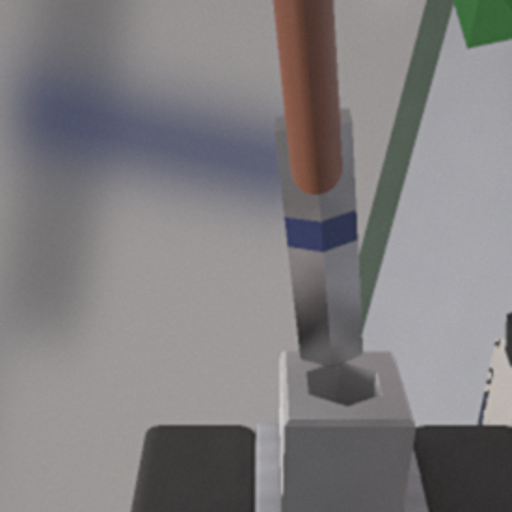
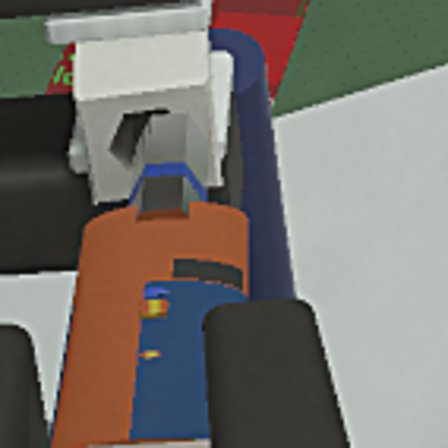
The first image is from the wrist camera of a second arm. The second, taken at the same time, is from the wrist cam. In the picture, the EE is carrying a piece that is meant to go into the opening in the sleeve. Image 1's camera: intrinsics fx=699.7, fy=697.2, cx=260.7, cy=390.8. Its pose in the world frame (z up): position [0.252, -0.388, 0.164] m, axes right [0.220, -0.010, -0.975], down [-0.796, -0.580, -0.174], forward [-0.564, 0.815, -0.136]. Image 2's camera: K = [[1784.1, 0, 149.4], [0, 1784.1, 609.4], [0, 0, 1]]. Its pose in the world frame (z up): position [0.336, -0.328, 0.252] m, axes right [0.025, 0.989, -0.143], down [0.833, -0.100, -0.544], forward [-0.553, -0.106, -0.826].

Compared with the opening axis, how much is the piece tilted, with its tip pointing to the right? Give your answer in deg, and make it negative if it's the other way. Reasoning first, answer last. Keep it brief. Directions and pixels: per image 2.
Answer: Tip at (172, 143)
30 mm back along its center line: (158, 312)
If it were straight, that would be at (183, 356)
The difference has a component of 23.4 px to the left
At about 14.33 px/mm, that's 23.4 / 14.33 = 1.6 mm
Its back end leans asin(1.6 / 30) = 3° that way, so its tip points to the right
Answer: 3
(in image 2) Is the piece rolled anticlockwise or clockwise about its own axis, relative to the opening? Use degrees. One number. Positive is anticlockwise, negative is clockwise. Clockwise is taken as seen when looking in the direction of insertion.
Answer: -2
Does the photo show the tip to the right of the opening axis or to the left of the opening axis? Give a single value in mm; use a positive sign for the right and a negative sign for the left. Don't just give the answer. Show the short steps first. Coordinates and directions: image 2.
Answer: Tip at (172, 143), opening at (149, 143)
Gap along the axis ≈ 2.2 mm
Pushed straight in, it lands at (171, 129)
Its miss has a component of 22.5 px to the right
Scale that way ≈ 11.95 px/mm
Offset = 22.5 / 11.95 = 1.9 mm
Answer: 1.9
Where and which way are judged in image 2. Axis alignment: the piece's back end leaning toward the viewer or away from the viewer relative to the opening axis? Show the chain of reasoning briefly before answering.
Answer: If it were straight, the piece would be seen about 29° from end-on
It's seen about 22° from end-on
Its back end leans 29 - 22 = 7° toward the viewer, so its tip points away from the viewer
Answer: toward
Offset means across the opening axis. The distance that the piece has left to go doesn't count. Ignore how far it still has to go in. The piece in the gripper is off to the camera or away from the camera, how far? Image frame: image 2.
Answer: To the camera, 1.2 mm.
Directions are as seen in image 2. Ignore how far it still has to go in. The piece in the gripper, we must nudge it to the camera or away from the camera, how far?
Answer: Away from the camera, 1.2 mm.
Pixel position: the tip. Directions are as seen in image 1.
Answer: (330, 348)
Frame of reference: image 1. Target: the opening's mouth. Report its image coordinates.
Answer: (343, 382)
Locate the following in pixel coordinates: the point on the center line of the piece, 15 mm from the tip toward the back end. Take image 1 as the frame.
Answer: (317, 175)
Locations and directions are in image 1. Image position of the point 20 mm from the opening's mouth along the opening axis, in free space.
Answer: (362, 138)
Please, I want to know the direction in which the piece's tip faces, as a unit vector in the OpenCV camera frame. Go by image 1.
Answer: [0.12, 0.80, 0.59]
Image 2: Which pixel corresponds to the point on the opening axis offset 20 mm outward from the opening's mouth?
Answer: (154, 275)
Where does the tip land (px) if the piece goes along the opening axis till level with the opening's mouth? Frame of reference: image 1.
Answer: (329, 370)
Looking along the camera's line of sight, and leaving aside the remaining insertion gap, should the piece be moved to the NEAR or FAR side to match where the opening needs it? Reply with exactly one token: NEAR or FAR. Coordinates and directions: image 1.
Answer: NEAR
